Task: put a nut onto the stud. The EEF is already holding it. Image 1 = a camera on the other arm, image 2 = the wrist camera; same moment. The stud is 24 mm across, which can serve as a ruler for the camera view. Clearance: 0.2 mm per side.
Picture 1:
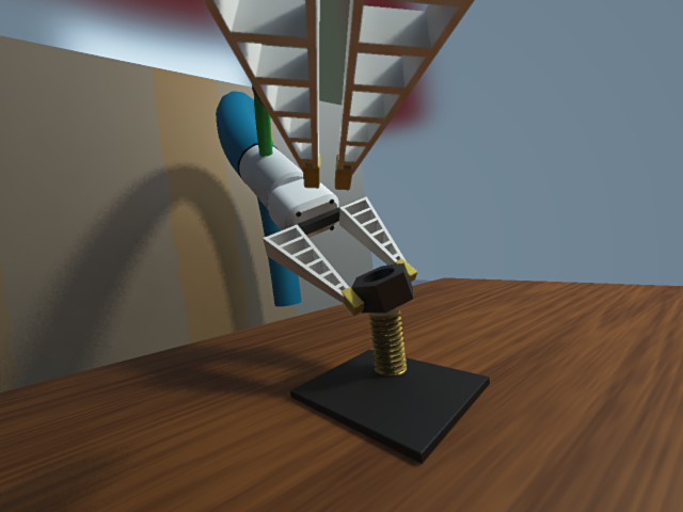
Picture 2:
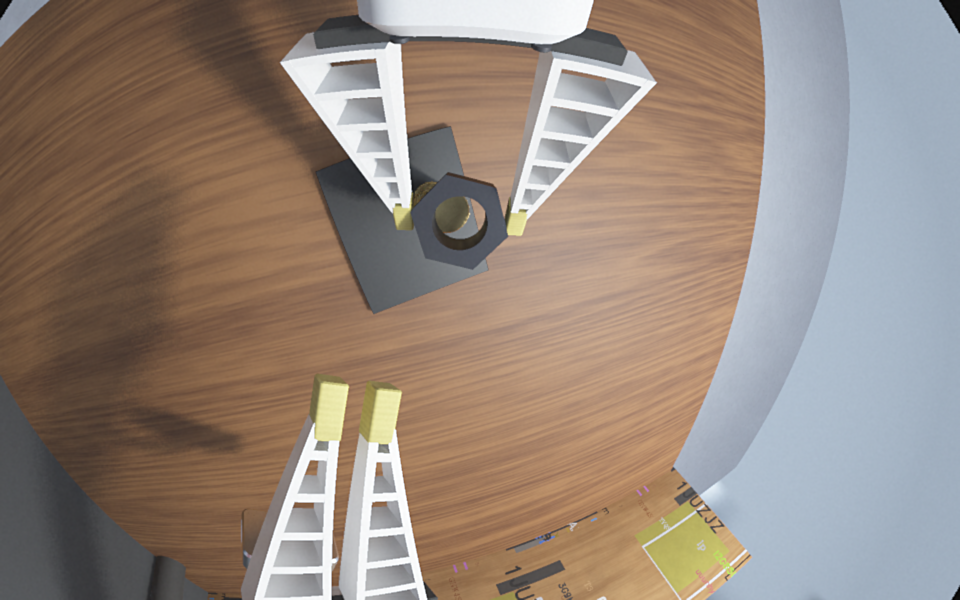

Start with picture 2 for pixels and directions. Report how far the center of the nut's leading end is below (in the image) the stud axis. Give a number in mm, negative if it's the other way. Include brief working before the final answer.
Leading end at (460, 215), stud at (448, 211)
Gap along the axis ≈ 8.4 mm
Pushed straight on, it lands at (455, 211)
Its miss has a component of 0.6 px down in the image
Scale that way ≈ 1.9 px/mm
Offset = 0.6 / 1.9 = 0.3 mm
Answer: +0.3

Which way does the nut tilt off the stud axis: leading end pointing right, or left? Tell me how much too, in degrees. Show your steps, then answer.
Leading end at (460, 215)
20 mm back along its center line: (459, 223)
If it were straight, that would be at (472, 223)
The difference has a component of 12.4 px left
At about 2.2 px/mm, that's 12.4 / 2.2 = 5.6 mm
Its tail end leans asin(5.6 / 20) = 16° that way, so its leading end points right
Answer: 16° right

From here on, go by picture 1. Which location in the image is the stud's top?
(384, 312)

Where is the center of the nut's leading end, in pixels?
(387, 300)

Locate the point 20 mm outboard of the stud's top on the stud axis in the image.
(381, 285)

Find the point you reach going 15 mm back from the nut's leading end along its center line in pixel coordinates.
(380, 281)

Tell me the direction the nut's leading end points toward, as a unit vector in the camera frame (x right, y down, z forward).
[0.36, 0.92, 0.17]

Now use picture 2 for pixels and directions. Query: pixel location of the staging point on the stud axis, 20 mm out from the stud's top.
(458, 219)

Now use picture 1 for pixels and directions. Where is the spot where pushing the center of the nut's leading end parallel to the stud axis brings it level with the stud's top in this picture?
(389, 311)

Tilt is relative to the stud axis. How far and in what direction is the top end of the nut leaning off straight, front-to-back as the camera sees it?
10° toward the camera

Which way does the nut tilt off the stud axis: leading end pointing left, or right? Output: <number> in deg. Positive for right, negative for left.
+13

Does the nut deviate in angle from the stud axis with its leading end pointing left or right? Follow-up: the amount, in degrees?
13° right
